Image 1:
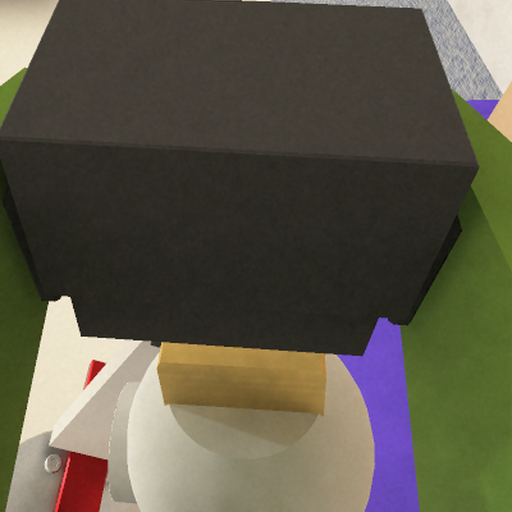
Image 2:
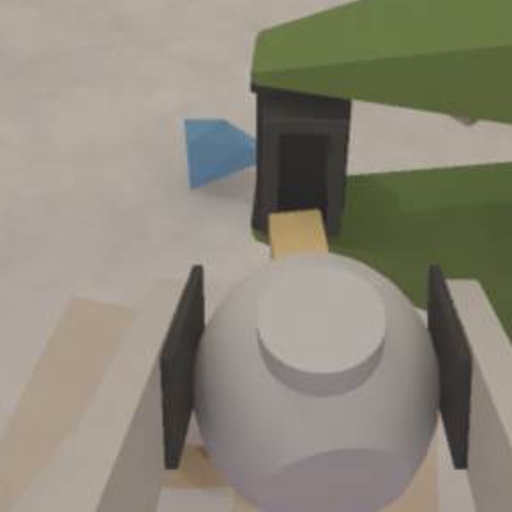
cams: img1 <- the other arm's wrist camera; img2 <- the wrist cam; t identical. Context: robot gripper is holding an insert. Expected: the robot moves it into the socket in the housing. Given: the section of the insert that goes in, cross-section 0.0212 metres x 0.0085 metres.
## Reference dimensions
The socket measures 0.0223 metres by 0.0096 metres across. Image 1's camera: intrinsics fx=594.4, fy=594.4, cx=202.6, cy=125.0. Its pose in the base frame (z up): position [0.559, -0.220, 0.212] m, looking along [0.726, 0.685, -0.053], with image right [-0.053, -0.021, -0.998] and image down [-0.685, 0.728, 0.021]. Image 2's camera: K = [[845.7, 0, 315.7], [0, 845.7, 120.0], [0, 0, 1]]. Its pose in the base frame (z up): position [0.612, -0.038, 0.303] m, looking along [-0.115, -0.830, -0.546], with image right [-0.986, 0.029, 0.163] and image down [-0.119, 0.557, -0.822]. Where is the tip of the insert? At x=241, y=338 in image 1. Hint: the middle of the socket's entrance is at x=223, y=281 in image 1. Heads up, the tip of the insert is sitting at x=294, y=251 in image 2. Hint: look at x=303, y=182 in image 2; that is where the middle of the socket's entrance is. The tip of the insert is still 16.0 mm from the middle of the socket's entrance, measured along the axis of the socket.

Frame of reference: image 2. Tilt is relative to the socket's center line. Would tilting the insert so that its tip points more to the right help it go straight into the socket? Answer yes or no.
yes
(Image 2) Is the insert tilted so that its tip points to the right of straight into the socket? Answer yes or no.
no
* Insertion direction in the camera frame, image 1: [0.01, -0.73, -0.69]
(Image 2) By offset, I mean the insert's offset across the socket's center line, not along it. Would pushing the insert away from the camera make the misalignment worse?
Yes
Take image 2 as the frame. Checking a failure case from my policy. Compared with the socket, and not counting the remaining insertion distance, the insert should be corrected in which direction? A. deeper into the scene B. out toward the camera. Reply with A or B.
B
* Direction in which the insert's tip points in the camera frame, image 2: [-0.15, -0.64, 0.75]
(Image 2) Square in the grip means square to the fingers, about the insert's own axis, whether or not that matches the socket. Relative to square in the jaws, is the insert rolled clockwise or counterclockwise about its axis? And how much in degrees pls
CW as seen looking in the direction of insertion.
Clockwise, 1 degree
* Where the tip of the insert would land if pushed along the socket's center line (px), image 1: x=249, y=269
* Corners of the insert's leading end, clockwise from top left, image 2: x=269, y=214, x=317, y=209, x=316, y=286, x=272, y=291
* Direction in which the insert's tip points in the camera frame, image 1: [-0.08, -0.81, -0.58]
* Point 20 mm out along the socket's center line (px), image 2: x=305, y=256
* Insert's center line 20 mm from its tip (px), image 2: x=310, y=349
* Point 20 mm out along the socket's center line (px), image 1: x=218, y=363
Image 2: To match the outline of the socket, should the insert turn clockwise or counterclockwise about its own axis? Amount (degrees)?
Clockwise, 2 degrees
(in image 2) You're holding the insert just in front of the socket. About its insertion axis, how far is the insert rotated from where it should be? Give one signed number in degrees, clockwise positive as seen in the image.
-2°
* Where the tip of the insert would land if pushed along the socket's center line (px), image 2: x=293, y=193
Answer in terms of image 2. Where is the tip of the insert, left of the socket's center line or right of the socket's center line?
Left
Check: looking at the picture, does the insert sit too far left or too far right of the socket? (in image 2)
Too far left
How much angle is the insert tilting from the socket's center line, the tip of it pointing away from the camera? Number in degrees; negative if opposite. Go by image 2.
-6
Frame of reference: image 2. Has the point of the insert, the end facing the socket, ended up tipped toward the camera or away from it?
Toward the camera
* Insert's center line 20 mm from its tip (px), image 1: x=247, y=419
